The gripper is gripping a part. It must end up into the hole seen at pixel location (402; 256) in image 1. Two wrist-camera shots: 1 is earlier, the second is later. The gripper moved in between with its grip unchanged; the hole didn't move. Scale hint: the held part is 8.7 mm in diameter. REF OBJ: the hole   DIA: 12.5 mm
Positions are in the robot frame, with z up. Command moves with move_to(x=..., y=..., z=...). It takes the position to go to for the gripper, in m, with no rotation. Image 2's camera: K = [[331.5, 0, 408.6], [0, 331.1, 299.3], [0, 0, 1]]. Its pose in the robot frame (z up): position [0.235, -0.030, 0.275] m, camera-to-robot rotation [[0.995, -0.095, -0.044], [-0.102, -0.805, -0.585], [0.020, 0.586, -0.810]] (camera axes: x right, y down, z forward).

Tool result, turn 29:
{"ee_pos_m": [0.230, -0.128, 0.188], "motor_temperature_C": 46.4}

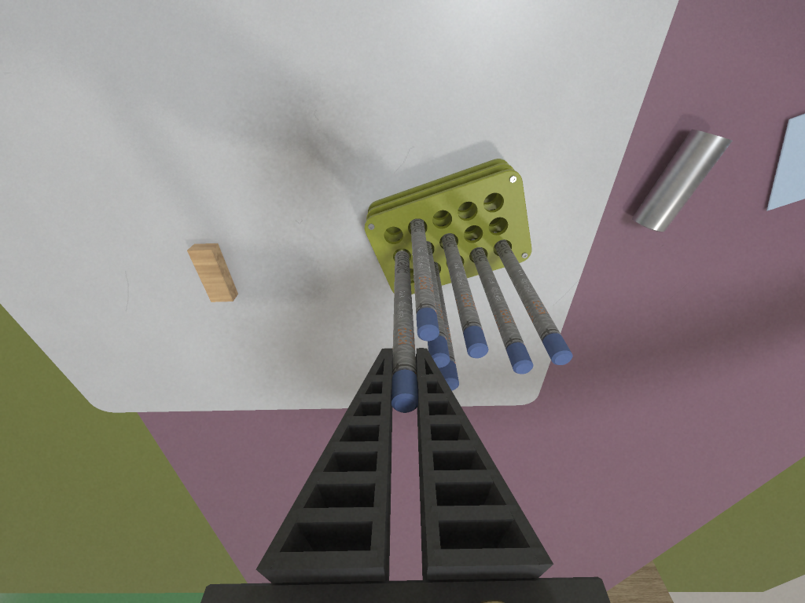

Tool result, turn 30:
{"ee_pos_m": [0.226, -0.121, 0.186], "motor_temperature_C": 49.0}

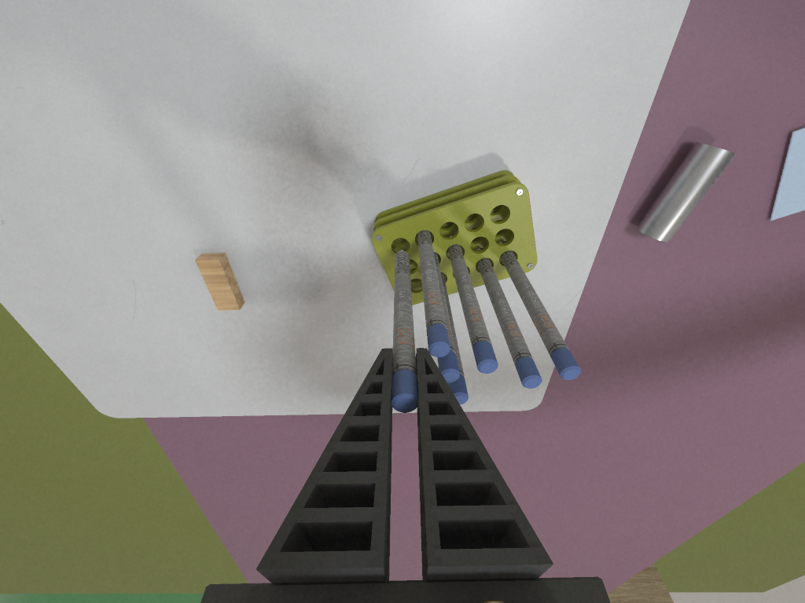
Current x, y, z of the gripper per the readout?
[0.226, -0.121, 0.186]
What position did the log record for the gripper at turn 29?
[0.230, -0.128, 0.188]
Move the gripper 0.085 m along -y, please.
move_to(x=0.226, y=-0.206, z=0.186)
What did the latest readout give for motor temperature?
49.0 C
